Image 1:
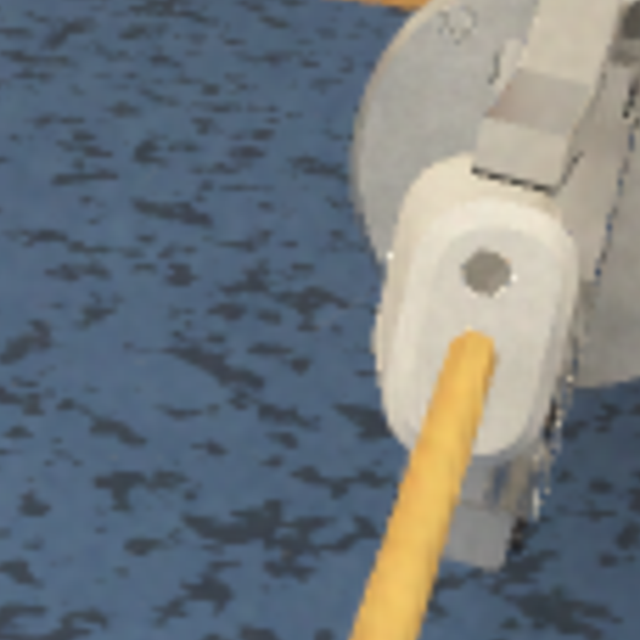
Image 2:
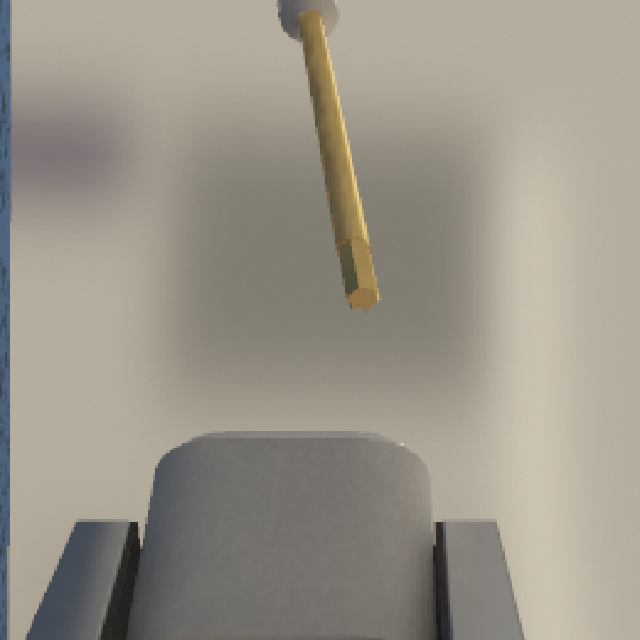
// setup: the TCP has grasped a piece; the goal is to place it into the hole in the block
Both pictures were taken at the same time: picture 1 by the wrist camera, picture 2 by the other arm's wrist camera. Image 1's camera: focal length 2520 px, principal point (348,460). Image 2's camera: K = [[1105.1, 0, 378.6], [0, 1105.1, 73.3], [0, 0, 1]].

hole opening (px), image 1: (486,273)
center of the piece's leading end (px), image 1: (473,351)
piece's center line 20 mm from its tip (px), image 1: (444,446)
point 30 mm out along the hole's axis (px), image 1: (518,367)
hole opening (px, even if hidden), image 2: (362,472)
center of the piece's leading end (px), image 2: (363,298)
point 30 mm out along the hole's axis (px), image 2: (365,259)
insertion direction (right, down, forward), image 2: [0.00, 0.63, -0.78]
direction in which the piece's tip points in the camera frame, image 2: [0.14, 0.47, -0.87]
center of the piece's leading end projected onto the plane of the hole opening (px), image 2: (360,491)
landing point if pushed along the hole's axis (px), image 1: (450,269)

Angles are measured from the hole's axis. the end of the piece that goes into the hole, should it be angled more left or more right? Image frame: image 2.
left

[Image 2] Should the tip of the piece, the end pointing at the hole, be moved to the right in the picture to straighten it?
No

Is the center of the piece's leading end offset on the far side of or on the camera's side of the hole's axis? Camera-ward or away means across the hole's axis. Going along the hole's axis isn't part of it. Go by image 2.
far side

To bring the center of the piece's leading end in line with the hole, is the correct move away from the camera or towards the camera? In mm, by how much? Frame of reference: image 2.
4 mm towards

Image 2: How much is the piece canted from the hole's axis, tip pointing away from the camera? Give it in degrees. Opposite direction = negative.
-11

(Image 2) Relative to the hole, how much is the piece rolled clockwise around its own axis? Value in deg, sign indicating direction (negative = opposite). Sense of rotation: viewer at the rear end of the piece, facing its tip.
12

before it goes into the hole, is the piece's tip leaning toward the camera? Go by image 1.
yes

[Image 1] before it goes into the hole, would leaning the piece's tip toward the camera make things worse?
yes
